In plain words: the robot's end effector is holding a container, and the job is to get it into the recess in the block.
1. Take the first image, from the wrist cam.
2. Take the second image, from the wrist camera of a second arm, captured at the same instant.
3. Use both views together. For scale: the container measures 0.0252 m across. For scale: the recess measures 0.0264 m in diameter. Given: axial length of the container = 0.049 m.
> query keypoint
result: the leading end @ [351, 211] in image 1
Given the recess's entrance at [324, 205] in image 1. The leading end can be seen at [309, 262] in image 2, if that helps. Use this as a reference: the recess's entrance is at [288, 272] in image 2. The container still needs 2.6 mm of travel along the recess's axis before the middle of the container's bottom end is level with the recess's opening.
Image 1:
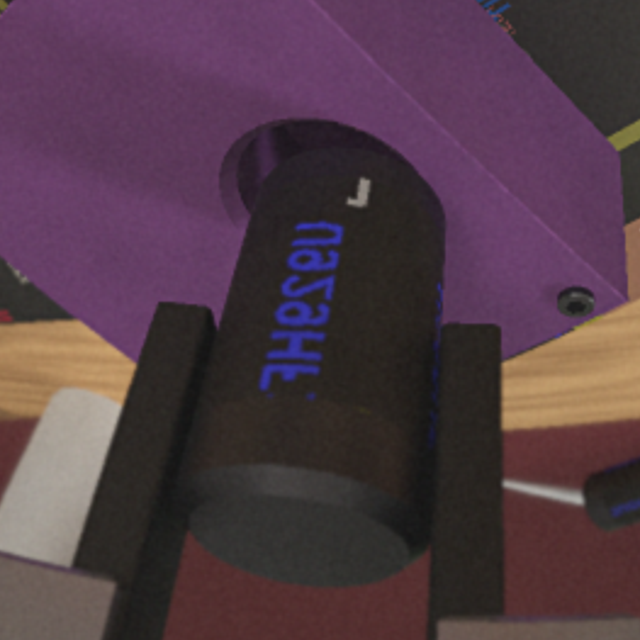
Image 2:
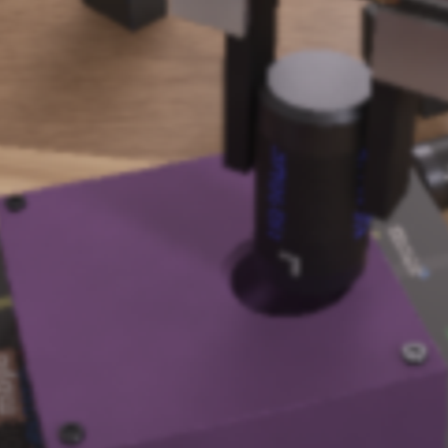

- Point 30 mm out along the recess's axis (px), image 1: [268, 378]
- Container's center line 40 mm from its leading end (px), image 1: [309, 471]
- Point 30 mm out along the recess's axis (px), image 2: [282, 161]
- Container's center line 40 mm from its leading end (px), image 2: [318, 114]
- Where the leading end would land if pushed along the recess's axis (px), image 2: [310, 271]
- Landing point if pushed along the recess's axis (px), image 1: [355, 198]
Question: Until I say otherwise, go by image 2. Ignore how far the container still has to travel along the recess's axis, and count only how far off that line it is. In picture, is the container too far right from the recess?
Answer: Yes
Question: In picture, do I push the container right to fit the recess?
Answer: No
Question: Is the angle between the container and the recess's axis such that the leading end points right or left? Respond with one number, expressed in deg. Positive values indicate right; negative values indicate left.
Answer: -4
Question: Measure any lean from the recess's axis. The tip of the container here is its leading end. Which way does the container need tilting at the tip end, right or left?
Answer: Right
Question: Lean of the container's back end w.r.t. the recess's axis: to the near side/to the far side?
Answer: Near side
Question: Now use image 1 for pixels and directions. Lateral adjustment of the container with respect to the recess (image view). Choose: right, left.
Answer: Left
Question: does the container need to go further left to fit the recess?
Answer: yes
